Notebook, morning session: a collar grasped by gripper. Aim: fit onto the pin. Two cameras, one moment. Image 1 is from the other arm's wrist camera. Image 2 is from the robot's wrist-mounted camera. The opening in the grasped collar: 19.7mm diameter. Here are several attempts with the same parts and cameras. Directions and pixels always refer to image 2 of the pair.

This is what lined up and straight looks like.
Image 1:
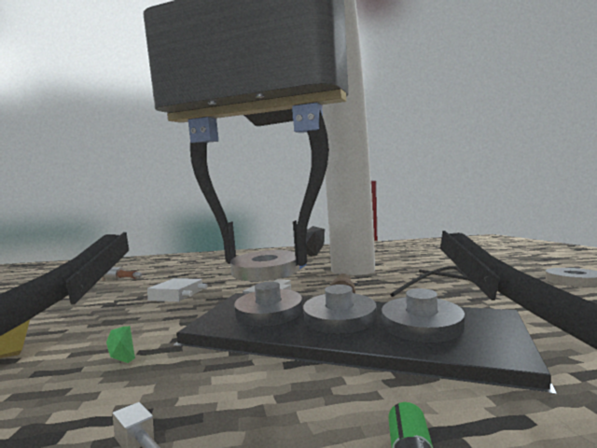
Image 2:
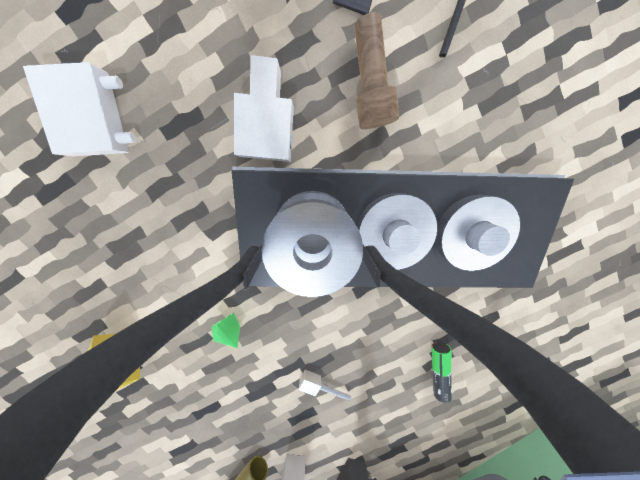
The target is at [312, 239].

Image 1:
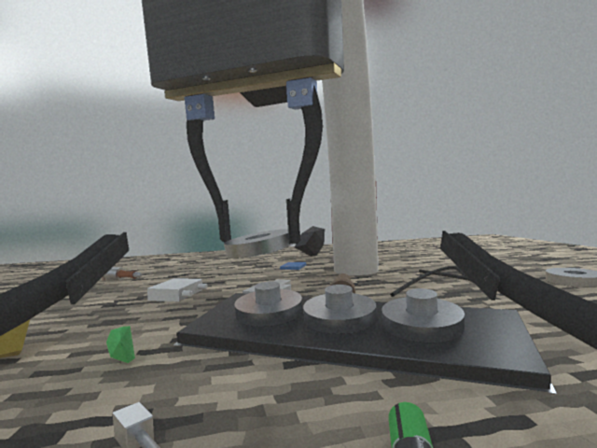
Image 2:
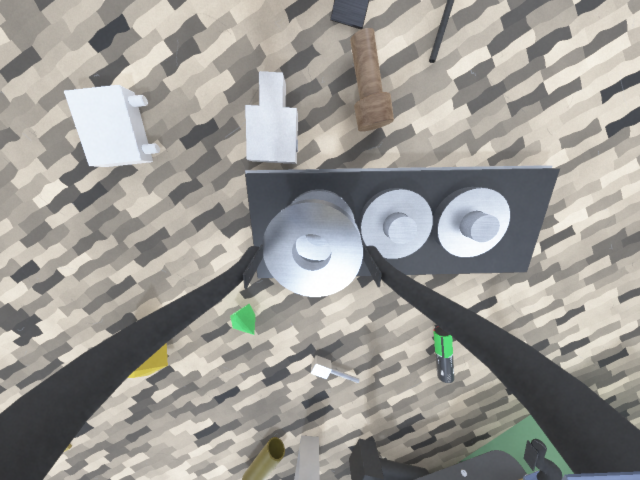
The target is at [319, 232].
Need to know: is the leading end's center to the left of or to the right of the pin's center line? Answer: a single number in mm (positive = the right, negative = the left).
-3.4

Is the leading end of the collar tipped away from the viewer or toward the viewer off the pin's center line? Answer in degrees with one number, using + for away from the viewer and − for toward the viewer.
0
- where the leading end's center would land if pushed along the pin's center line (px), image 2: [314, 231]

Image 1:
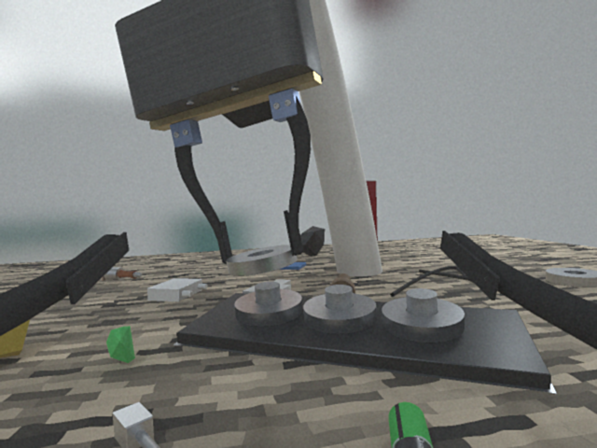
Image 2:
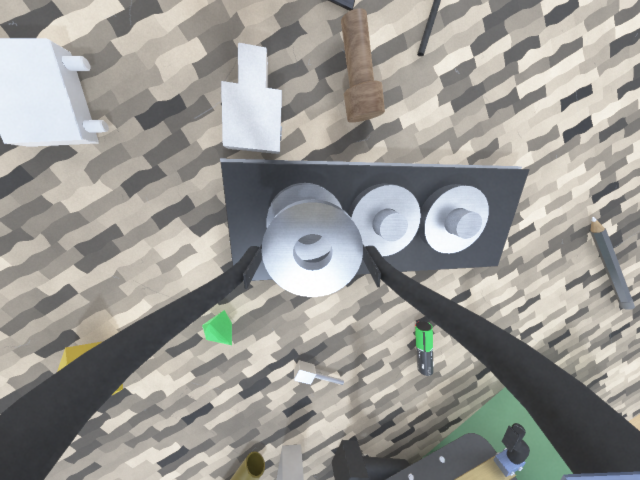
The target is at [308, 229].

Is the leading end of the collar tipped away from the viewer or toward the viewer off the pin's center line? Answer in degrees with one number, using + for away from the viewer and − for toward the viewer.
3
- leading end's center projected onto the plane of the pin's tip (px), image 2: [309, 236]

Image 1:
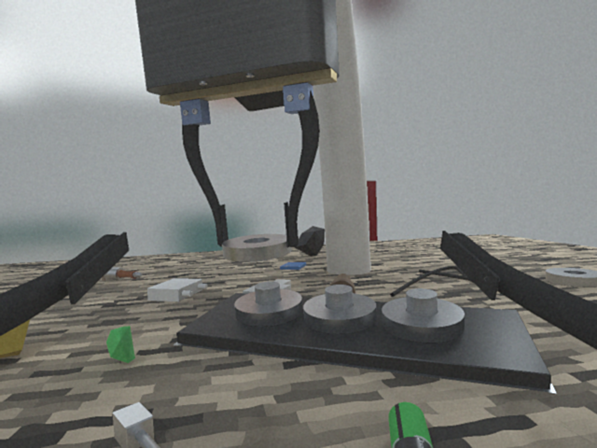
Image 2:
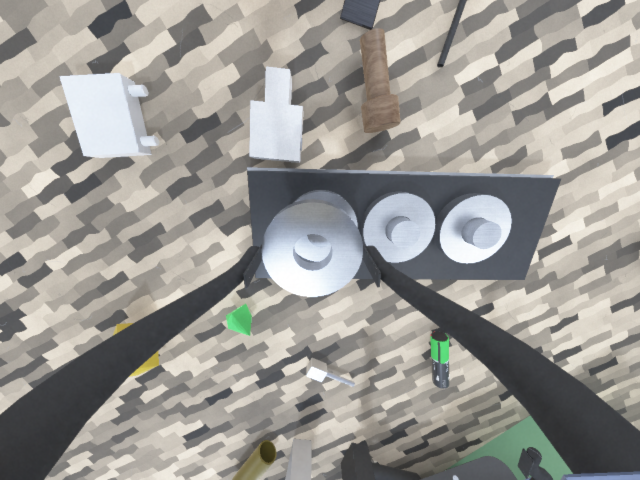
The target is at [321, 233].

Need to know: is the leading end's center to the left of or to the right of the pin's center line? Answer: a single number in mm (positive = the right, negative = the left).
-5.7

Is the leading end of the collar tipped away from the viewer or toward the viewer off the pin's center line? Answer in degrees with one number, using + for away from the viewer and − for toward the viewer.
0
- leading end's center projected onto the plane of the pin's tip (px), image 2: [312, 232]

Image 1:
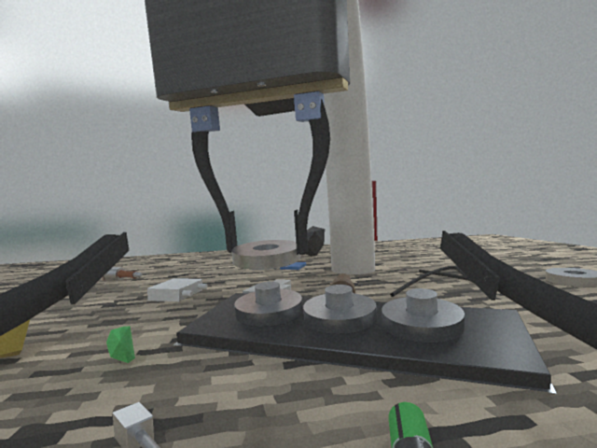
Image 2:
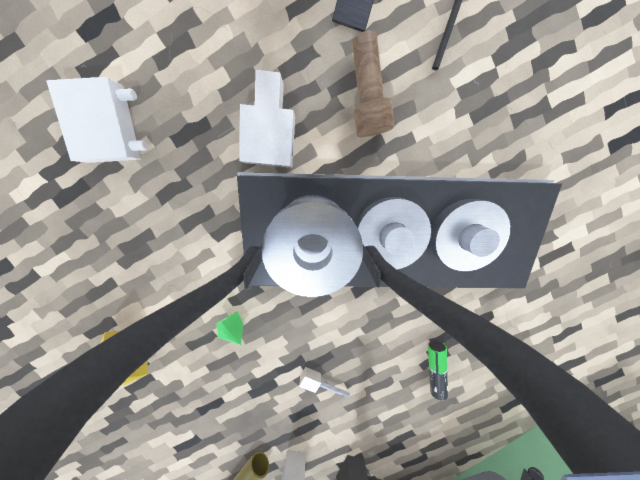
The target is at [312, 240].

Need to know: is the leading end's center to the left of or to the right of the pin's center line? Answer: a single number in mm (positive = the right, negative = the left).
0.1

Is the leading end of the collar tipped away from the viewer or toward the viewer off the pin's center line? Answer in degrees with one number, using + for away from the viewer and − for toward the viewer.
-1
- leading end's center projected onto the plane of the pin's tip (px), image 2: [312, 235]

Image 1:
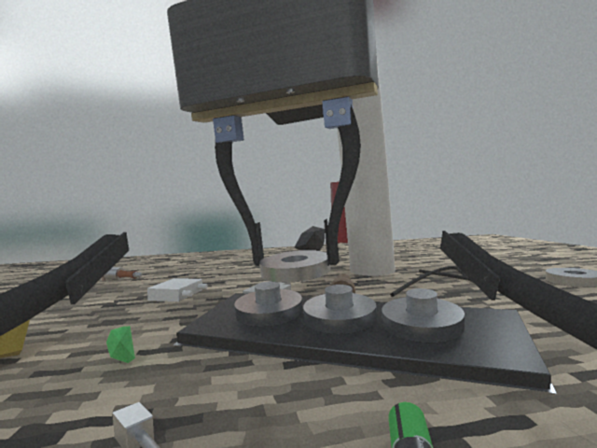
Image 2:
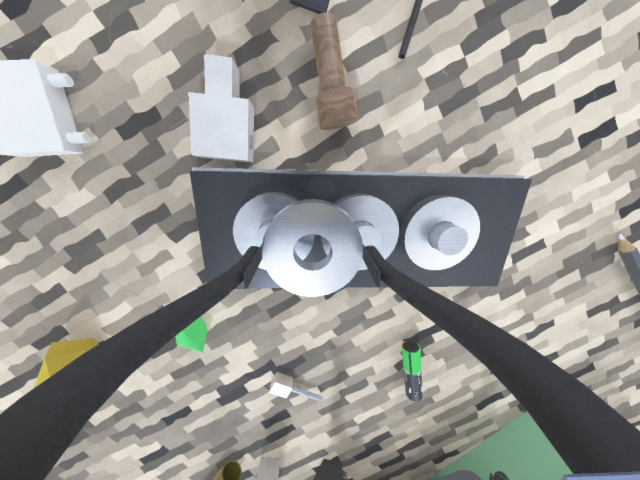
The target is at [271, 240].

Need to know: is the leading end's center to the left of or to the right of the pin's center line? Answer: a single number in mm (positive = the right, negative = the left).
22.9
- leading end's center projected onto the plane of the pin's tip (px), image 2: [312, 239]
